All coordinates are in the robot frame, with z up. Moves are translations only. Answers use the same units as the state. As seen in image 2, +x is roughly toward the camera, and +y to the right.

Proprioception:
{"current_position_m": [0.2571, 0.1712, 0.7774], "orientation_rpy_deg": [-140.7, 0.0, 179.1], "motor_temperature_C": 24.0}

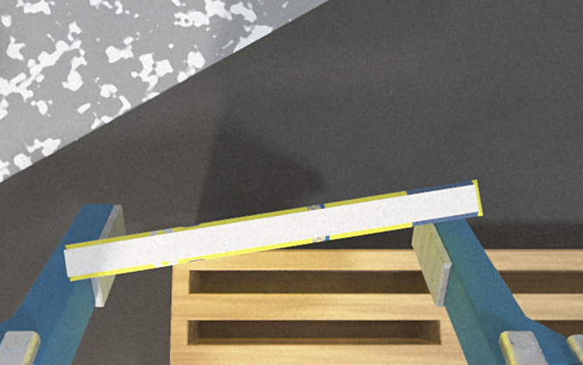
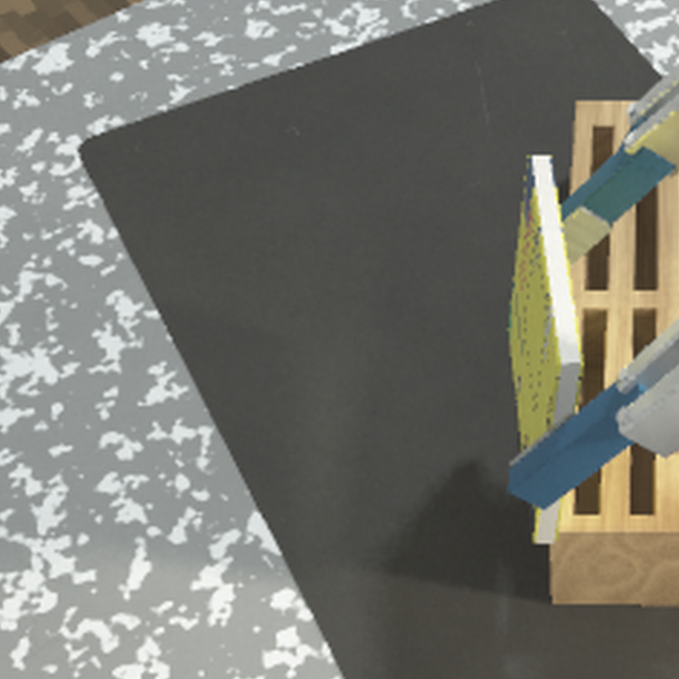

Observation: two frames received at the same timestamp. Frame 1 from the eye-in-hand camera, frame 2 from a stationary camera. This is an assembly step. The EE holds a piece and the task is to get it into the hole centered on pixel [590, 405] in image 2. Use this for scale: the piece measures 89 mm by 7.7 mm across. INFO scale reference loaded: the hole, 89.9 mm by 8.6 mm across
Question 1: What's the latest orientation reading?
[-140.7, 0.0, 179.1]
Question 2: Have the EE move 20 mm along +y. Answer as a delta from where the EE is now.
[0.0000, 0.0200, 0.0000]
